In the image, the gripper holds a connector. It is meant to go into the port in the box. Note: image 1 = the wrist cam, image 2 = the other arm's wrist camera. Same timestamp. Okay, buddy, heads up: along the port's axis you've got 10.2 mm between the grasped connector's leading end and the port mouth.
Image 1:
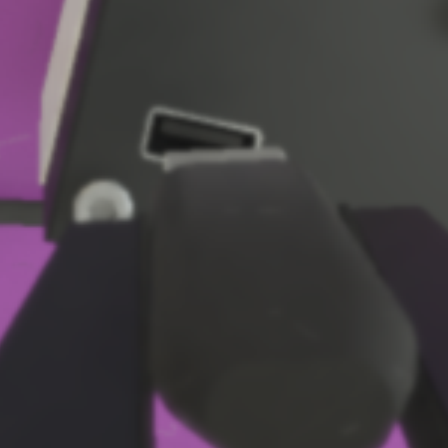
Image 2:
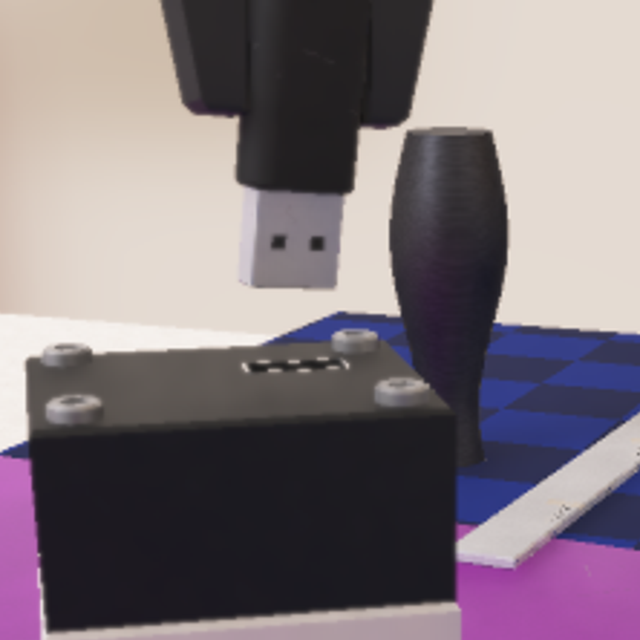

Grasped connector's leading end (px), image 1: (224, 171)
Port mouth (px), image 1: (201, 143)
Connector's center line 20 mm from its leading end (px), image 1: (244, 233)
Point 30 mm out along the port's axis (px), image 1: (263, 233)
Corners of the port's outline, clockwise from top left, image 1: (153, 110), (258, 133), (248, 176), (143, 153)
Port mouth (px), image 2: (295, 365)
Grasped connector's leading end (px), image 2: (287, 285)
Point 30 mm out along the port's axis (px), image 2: (287, 122)
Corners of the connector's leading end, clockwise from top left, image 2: (236, 281), (321, 284), (337, 290), (250, 287)
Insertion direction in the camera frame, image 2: [0.00, 0.92, 0.39]
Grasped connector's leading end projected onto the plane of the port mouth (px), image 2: (289, 365)
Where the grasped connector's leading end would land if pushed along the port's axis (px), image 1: (207, 146)
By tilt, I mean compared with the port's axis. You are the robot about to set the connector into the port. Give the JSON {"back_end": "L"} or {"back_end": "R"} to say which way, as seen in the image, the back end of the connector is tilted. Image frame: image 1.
{"back_end": "L"}
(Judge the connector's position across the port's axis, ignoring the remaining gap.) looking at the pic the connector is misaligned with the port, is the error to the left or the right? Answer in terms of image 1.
to the right
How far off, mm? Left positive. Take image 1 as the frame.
-0.7 mm
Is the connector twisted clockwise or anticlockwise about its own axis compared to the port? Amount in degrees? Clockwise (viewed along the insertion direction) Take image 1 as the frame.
Anticlockwise, 16°
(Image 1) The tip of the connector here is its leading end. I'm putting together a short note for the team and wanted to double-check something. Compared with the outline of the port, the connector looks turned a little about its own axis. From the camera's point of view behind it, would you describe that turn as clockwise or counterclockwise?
Counterclockwise
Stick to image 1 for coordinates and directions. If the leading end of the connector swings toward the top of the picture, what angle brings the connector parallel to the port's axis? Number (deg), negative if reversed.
1
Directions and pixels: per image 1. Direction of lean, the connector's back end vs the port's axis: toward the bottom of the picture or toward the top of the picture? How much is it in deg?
Up, 1°
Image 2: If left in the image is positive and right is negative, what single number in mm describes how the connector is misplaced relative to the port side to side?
+0.8 mm
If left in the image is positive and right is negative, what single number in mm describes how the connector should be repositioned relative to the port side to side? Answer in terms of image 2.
-0.8 mm
